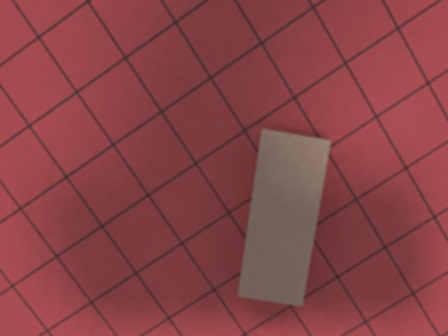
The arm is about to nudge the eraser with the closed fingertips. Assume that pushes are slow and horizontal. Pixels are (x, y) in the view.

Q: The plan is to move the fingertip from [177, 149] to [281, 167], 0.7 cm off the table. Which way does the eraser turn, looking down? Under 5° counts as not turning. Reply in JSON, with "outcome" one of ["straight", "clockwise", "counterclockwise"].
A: {"outcome": "clockwise"}
